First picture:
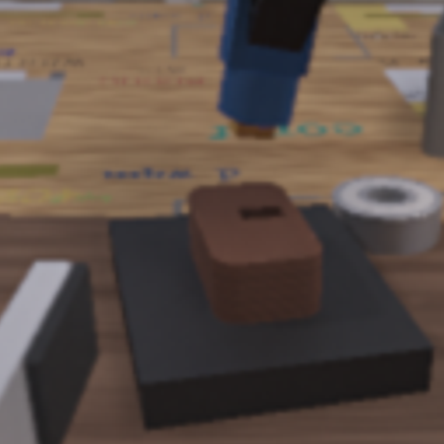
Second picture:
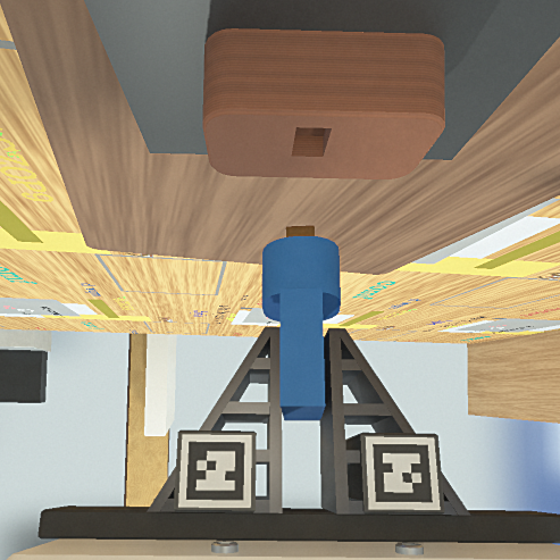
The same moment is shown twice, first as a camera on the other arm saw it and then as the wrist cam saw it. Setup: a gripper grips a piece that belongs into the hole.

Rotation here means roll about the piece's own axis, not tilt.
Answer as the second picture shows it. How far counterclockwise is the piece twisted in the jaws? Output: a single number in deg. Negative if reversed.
6

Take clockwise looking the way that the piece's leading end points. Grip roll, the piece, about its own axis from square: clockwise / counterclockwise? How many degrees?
6 degrees counterclockwise
